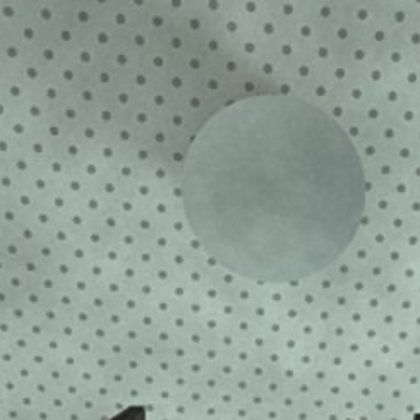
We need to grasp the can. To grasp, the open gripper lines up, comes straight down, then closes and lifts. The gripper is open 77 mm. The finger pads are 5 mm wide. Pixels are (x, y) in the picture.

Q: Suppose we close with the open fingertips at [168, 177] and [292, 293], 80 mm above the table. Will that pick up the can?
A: No
